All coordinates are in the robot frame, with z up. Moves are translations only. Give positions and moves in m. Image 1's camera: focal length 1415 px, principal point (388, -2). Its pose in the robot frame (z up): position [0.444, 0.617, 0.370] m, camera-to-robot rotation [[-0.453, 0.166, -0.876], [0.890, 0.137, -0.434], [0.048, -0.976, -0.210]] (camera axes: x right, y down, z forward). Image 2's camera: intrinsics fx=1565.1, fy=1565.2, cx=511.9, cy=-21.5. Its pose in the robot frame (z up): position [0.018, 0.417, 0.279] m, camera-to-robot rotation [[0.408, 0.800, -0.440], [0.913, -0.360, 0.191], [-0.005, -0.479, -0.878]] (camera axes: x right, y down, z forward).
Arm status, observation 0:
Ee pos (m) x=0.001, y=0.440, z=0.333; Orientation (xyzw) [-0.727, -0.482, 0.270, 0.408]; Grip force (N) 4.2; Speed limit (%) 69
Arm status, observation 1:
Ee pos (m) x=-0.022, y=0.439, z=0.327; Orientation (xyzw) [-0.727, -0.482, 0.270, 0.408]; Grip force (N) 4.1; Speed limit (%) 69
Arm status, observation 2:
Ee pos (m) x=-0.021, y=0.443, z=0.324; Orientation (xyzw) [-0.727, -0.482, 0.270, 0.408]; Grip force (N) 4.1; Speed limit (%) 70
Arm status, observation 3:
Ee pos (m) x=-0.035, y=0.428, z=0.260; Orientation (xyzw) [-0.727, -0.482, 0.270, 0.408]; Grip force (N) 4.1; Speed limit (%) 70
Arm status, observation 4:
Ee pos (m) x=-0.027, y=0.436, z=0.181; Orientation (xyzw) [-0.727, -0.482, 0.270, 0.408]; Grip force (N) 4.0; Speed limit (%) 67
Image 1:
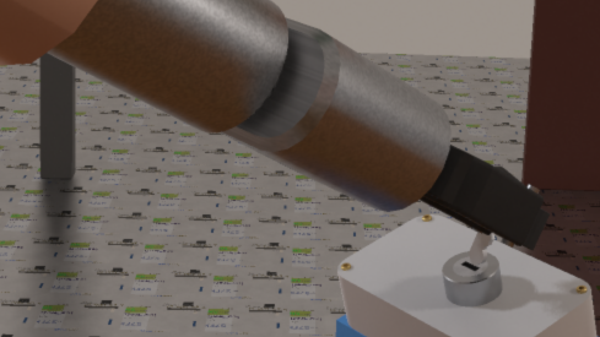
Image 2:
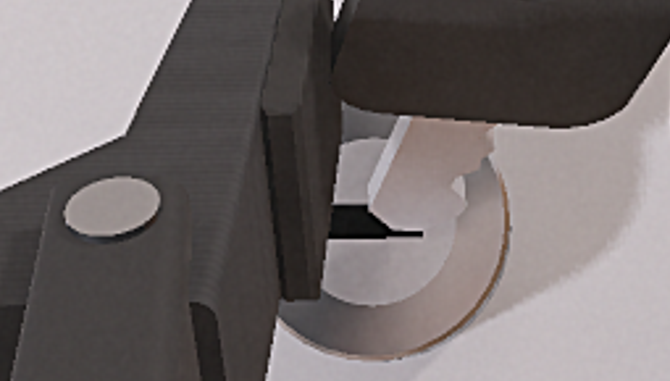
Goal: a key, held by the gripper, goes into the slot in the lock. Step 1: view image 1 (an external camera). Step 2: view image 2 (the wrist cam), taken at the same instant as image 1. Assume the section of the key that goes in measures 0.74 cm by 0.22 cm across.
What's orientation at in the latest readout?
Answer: [-0.727, -0.482, 0.270, 0.408]
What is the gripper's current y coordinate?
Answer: 0.436
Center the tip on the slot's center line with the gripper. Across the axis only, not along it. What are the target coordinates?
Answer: x=-0.028, y=0.433, z=0.181
